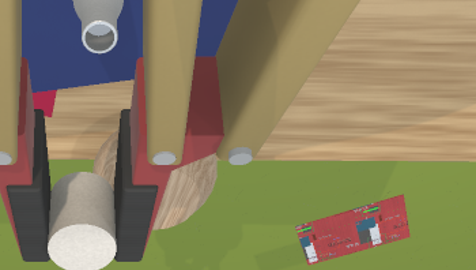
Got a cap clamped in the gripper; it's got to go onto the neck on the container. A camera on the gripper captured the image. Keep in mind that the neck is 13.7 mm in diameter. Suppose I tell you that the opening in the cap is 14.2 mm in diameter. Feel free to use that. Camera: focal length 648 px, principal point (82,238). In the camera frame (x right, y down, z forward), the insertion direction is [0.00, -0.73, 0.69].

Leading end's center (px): (82,195)
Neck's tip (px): (99,37)
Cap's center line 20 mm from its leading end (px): (82,245)
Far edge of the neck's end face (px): (99,53)
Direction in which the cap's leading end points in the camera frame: [0.00, -0.70, 0.71]
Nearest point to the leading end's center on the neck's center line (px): (105,194)
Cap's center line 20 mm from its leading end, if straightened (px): (82,247)

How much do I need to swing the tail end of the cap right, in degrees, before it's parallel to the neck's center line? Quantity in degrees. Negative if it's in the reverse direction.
0.2
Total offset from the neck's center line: 6.6 mm
